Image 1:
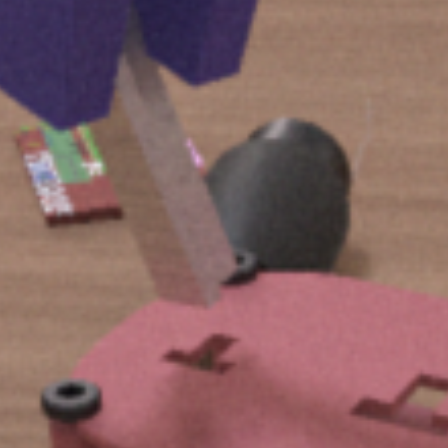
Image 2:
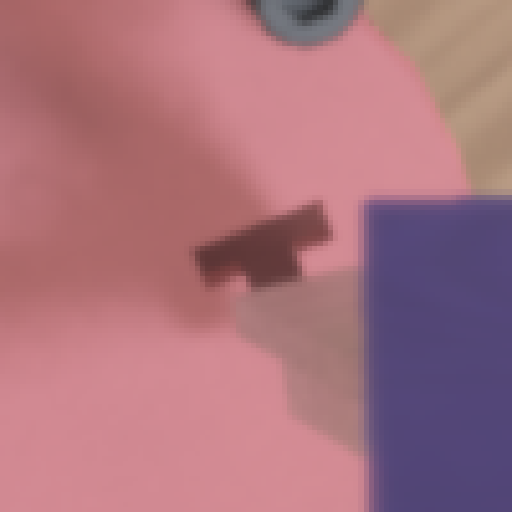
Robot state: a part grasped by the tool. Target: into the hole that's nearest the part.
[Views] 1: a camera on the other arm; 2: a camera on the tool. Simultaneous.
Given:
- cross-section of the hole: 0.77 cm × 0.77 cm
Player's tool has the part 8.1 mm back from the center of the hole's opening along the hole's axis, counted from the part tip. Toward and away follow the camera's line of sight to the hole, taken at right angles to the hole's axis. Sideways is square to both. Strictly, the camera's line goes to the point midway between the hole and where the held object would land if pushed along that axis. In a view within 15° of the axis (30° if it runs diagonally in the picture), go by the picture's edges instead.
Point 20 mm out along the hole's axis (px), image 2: (375, 462)
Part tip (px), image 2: (302, 345)
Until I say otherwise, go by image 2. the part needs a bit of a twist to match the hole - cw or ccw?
ccw
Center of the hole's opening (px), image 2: (276, 280)
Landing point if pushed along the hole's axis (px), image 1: (210, 354)
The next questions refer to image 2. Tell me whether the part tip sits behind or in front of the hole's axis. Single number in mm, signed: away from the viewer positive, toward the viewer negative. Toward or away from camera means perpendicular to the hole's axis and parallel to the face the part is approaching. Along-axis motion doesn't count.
-0.5
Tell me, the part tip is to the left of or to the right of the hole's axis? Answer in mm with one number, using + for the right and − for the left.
-0.4
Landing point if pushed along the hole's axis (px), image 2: (266, 277)
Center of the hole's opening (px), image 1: (208, 351)
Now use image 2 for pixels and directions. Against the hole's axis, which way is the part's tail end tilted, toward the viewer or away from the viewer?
Toward
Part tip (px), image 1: (207, 285)
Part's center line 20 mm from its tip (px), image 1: (137, 116)
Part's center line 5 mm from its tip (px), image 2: (343, 366)
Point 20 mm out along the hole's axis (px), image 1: (200, 176)
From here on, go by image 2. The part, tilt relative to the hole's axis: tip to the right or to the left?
Left
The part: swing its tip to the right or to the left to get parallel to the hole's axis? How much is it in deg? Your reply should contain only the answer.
Right, 16°
